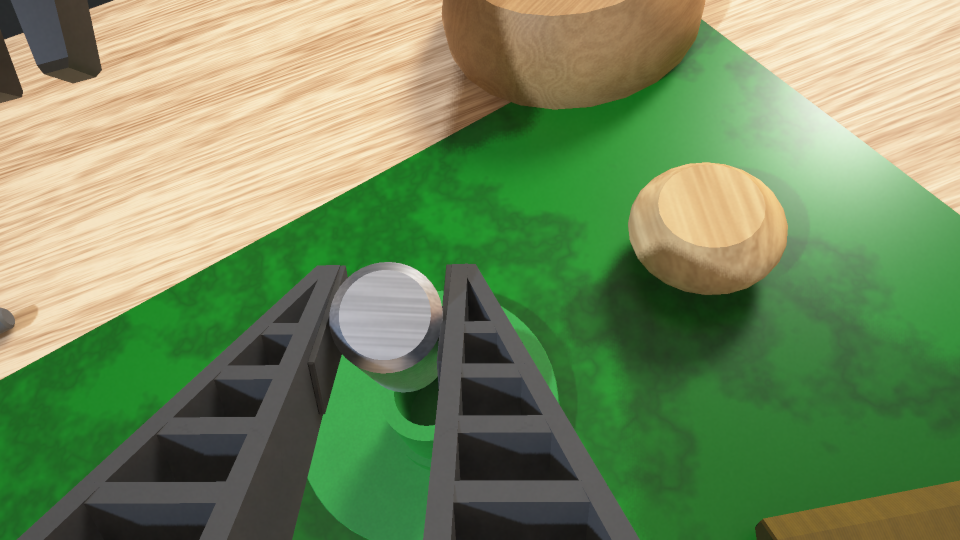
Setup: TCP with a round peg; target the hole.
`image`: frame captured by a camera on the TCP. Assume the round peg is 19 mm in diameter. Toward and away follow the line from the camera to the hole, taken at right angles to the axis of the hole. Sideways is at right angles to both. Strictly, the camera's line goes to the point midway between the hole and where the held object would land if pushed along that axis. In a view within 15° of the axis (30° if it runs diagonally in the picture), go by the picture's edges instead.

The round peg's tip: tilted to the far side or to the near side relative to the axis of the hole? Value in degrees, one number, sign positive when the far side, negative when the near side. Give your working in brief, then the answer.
If it were straight, the round peg would be seen about 28° from end-on
It's seen about 9° from end-on
Its upper end leans 28 - 9 = 19° to the near side, so its tip points to the far side
So: +19
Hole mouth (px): (430, 389)
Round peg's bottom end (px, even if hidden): (405, 350)
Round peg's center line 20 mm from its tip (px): (397, 336)
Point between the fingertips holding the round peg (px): (398, 289)
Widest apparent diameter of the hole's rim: 75 px
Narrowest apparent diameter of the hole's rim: 67 px
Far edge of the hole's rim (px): (412, 361)
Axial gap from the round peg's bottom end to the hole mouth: 24.8 mm
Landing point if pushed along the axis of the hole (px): (429, 389)
